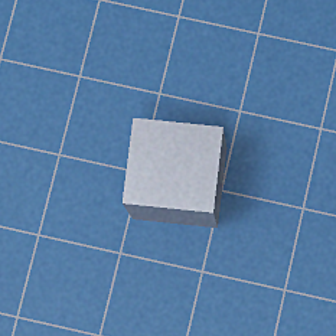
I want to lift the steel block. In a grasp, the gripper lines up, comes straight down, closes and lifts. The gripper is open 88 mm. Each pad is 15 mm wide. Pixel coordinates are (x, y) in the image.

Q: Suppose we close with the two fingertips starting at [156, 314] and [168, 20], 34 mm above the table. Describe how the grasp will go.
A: The fingers miss it, and close on air.
